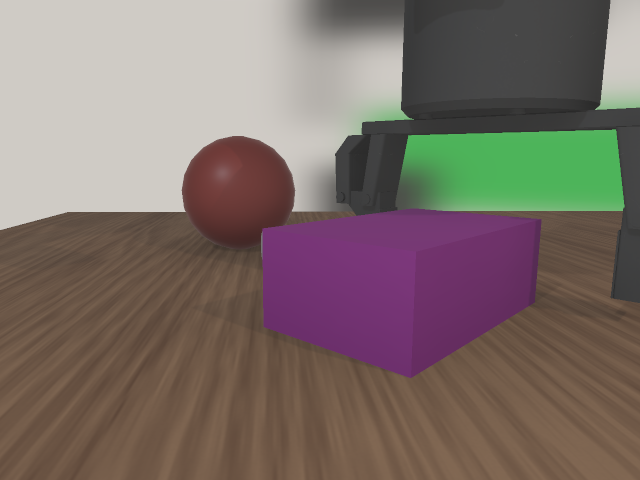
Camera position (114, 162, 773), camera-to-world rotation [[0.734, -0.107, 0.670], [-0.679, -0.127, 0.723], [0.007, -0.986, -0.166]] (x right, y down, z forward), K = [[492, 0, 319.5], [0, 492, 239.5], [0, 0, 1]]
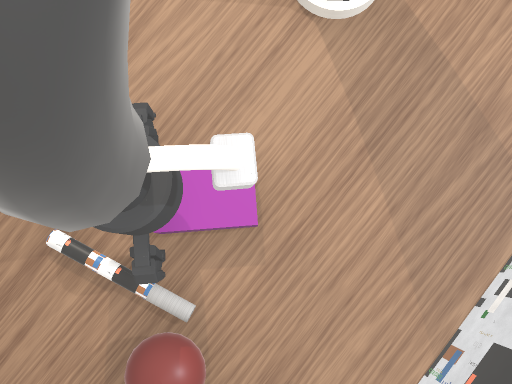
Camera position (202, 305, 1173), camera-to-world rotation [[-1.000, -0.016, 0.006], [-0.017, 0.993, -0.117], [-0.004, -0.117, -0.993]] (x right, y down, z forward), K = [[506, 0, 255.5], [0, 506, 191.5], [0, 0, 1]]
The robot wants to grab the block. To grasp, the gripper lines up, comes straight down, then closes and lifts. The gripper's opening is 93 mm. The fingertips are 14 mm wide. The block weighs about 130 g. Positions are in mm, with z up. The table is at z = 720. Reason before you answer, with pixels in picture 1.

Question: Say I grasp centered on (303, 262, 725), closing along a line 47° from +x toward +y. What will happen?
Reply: Open fingertips: (533, 308) and (457, 253)
Their height above the table: 5 mm
Way in: clear.
The fingers overlap it by 27 mm from their tips.
They meet a corner or a slope.
That's too steep for friction to hold.
Answer: It slips out as the fingers close.
